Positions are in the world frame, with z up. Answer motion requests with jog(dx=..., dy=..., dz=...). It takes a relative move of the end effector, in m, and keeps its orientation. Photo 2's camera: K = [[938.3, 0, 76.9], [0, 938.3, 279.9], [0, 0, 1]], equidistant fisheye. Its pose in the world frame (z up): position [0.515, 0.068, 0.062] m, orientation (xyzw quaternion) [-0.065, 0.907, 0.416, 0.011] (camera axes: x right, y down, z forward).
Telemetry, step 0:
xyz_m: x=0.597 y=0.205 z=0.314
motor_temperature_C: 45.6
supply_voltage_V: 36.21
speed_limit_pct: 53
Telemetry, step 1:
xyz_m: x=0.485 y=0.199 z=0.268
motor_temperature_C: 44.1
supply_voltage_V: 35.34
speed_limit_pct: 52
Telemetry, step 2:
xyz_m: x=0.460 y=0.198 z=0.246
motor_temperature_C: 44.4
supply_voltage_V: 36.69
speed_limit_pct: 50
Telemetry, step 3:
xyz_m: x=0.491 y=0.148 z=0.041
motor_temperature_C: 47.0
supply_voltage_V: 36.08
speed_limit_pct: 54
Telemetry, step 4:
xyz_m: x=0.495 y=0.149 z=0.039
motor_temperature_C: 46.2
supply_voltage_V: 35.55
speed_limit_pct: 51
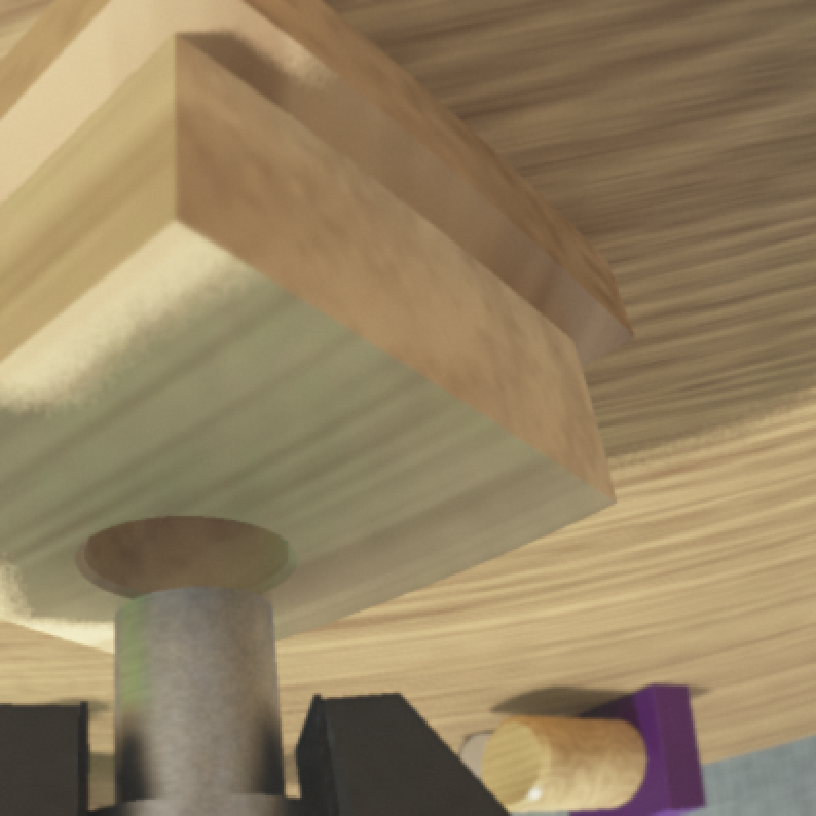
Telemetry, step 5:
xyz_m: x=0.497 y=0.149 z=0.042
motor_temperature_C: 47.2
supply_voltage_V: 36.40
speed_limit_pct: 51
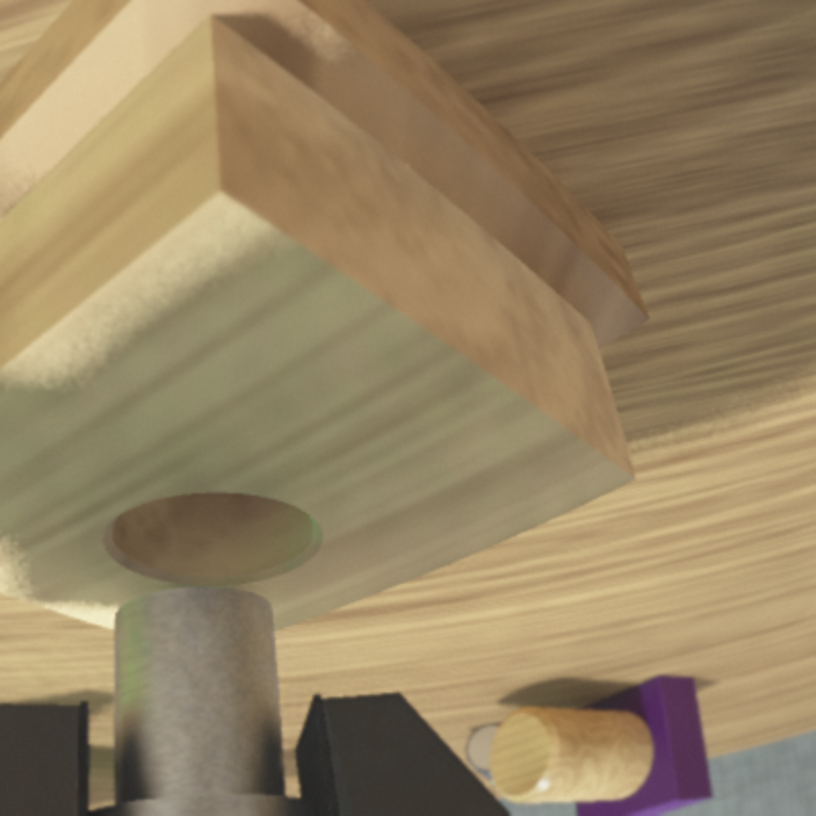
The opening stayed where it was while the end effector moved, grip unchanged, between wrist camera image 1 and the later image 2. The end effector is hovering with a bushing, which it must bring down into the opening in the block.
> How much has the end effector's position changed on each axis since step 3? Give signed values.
x=0.006 y=0.001 z=0.001
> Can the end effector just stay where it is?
jog(dx=0.000, dy=0.000, dz=0.000)
